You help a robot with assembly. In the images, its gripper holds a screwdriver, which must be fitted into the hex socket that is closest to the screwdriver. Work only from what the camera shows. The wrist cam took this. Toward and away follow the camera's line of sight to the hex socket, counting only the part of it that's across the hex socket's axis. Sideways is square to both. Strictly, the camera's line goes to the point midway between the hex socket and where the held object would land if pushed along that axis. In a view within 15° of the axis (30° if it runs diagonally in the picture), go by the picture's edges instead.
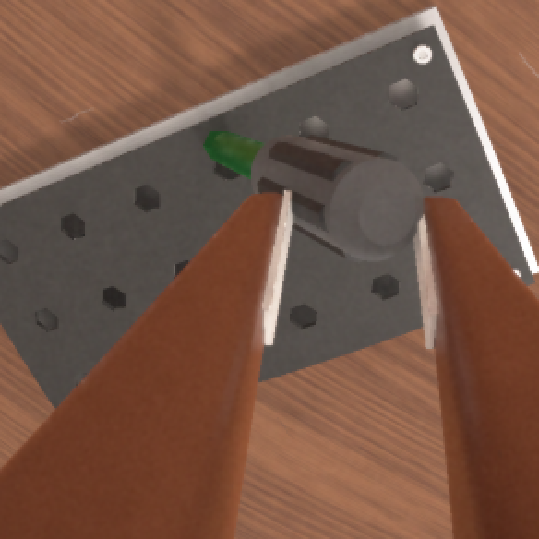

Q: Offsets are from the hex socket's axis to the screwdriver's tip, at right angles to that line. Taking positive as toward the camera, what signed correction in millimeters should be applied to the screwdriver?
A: -4.6 mm
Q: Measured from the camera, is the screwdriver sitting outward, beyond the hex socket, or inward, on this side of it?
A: Inward
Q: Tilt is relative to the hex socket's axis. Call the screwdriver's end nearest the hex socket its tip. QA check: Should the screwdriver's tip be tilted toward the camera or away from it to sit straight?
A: The tip should be tilted 22° toward the camera.
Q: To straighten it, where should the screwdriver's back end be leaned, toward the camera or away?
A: It should be leaned away from the camera.
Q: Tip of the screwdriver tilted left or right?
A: Left
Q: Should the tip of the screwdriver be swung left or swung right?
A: It should be swung right.
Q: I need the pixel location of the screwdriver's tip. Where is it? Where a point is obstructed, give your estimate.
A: (217, 144)
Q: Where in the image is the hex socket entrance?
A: (227, 166)
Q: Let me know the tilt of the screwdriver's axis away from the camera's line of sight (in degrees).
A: 15°
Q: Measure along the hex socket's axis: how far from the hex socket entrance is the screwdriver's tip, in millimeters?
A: 1.6 mm
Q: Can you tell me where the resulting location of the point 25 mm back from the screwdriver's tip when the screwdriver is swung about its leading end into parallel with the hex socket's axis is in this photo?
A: (197, 176)
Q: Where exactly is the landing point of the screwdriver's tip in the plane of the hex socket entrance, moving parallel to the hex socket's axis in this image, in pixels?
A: (218, 142)
